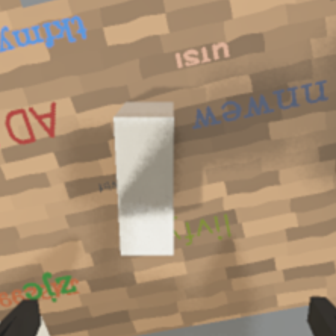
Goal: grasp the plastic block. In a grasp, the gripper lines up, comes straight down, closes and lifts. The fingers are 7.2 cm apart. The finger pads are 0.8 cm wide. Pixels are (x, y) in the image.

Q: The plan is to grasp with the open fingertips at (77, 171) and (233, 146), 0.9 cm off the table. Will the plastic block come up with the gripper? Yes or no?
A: Yes
